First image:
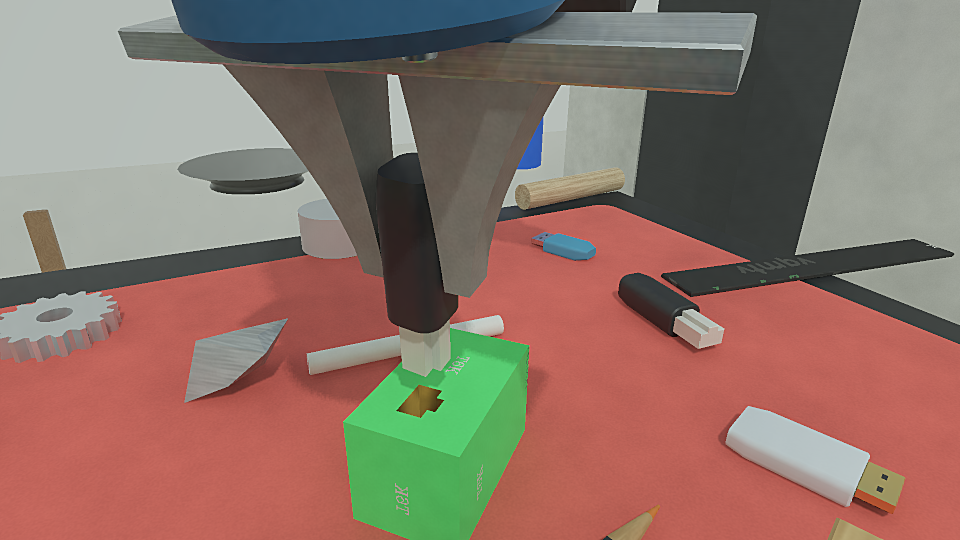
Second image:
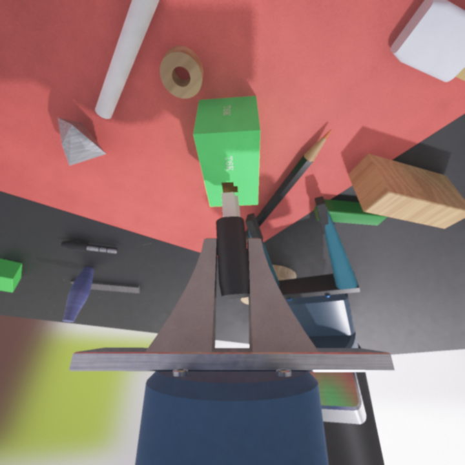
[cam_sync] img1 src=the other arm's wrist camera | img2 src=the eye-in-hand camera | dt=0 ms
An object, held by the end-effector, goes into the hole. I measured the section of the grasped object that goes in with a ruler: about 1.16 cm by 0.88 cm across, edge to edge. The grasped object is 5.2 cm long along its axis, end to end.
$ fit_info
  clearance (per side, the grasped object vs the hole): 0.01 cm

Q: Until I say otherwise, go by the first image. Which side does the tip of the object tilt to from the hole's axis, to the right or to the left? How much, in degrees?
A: 1° right
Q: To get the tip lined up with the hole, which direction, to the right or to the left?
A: Left
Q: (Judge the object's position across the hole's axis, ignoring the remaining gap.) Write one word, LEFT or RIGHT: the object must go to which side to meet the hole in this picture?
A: LEFT
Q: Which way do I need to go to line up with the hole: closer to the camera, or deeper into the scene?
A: Closer to the camera.
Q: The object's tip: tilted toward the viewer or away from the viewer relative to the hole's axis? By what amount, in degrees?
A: 11° away
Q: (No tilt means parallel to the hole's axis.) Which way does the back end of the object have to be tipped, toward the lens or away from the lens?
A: Away from the lens
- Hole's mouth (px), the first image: (419, 400)
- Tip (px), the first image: (426, 358)
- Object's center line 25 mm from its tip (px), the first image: (421, 276)
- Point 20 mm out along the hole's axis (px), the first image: (417, 331)
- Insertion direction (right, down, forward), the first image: [-0.01, 0.91, 0.41]
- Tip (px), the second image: (227, 198)
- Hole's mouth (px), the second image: (228, 189)
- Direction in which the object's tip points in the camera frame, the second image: [-0.08, -0.90, 0.42]
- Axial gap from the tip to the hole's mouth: 10.2 mm
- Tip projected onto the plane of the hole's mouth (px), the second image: (228, 184)
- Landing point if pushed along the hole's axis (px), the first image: (427, 392)
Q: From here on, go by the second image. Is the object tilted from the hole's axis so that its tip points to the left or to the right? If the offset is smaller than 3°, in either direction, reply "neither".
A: Left
